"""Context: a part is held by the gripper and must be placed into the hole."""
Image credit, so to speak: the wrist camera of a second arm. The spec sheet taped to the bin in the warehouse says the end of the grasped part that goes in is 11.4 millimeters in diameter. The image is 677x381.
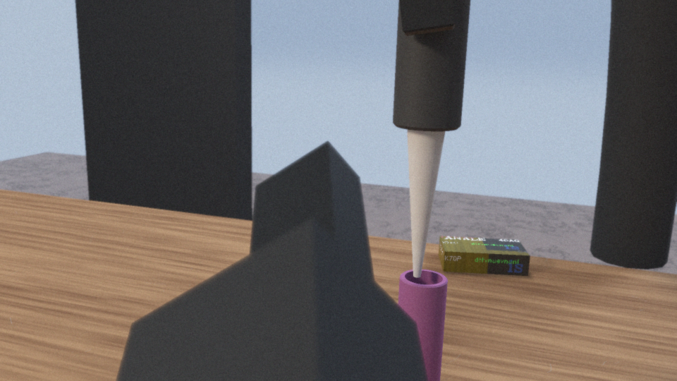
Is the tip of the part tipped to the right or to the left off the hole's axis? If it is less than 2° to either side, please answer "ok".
ok
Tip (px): [416, 276]
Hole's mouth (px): [423, 277]
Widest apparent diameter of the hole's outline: 38 px
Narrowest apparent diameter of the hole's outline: 14 px
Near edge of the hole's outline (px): [423, 284]
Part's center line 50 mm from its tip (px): [427, 116]
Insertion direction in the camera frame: [-0.03, 0.97, 0.23]
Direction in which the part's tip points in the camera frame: [-0.03, 0.97, 0.23]
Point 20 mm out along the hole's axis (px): [427, 215]
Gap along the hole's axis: 0 mm
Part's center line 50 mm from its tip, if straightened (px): [427, 116]
